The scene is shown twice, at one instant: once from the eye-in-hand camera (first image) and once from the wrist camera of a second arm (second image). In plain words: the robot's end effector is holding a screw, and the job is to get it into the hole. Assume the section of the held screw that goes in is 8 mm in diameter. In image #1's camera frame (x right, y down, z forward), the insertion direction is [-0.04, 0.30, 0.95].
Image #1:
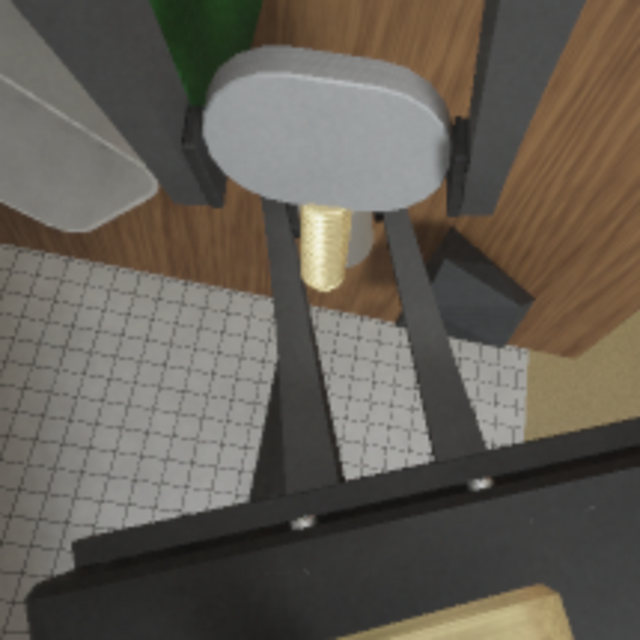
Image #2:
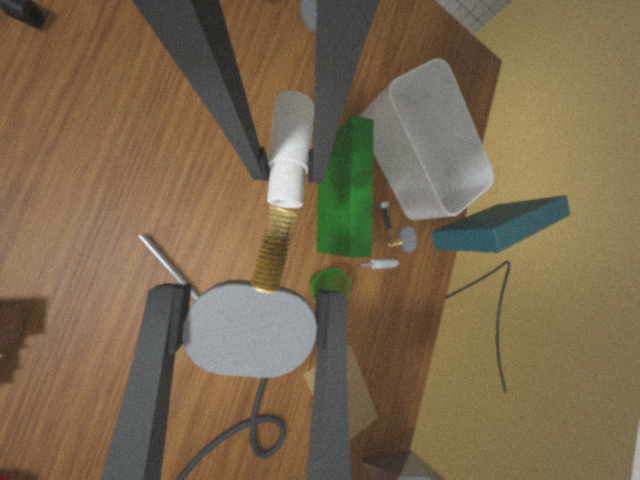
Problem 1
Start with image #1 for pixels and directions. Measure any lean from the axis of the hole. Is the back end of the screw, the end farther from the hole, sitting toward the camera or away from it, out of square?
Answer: Away from it

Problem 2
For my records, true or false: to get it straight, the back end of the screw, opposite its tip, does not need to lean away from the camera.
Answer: True

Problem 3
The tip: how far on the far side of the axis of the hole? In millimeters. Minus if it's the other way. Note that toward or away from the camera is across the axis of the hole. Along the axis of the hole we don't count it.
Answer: -37.6

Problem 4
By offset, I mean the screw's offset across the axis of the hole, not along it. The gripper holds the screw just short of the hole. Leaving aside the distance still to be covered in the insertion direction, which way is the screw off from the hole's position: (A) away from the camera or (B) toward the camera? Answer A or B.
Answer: B

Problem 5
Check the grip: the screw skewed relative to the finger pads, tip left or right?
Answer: left
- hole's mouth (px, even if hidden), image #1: [322, 131]
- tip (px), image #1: [322, 272]
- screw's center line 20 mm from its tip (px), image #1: [327, 197]
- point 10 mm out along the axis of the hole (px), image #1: [316, 98]
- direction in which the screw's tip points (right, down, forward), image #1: [-0.17, 0.43, 0.89]
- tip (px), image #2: [284, 209]
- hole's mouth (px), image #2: [285, 203]
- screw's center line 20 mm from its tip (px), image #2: [265, 284]
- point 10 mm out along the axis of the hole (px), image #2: [282, 226]
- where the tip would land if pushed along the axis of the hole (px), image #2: [287, 169]
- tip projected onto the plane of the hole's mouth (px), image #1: [328, 298]
